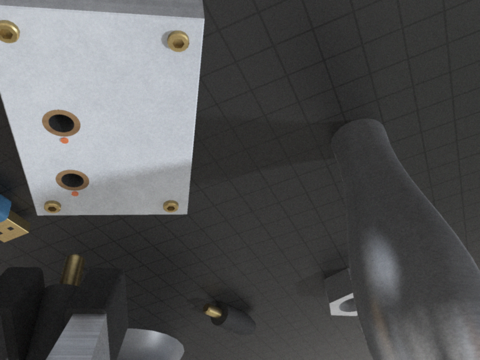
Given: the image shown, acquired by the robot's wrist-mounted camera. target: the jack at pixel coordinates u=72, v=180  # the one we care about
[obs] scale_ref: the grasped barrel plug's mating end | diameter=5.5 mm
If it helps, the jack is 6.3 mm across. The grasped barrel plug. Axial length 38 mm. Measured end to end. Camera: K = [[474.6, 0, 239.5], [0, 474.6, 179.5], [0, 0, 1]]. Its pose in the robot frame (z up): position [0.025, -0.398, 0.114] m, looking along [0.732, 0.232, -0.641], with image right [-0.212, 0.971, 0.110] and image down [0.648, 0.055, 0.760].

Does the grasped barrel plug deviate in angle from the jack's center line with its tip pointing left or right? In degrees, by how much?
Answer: 4.9° right
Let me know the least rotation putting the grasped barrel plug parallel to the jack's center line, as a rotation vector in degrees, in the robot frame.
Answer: [-6, -4, 0]
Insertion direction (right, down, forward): [-0.11, -0.76, 0.64]
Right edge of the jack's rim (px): (83, 181)
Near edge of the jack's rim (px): (73, 173)
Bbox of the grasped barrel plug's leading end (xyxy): [69, 253, 82, 260]
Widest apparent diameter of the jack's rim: 23 px
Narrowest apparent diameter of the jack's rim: 14 px
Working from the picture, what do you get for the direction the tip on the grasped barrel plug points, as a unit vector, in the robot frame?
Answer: [-0.08, 0.10, -0.99]
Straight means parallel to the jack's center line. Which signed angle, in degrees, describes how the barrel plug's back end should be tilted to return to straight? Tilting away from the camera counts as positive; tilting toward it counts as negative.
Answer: -5.0°
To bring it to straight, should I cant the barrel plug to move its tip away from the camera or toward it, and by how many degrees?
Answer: Tip away from the camera, 5.0°
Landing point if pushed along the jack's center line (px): (82, 206)
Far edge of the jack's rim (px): (71, 187)
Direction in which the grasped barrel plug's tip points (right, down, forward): [0.00, -0.80, 0.60]
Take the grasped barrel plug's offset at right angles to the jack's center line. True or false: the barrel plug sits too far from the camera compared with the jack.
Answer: True
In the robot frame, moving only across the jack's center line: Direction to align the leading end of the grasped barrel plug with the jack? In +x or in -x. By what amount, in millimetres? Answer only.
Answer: 12.4 mm -x
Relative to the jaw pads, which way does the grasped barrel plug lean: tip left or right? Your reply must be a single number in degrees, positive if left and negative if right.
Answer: 0.0
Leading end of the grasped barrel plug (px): (76, 257)
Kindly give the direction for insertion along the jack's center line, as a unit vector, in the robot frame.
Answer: [0.00, 0.00, -1.00]
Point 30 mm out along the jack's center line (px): (58, 271)
